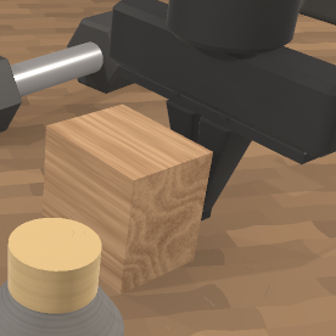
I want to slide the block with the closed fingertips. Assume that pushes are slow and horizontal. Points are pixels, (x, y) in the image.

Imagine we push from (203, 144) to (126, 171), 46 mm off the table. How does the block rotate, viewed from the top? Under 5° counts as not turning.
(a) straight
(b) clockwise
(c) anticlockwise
a
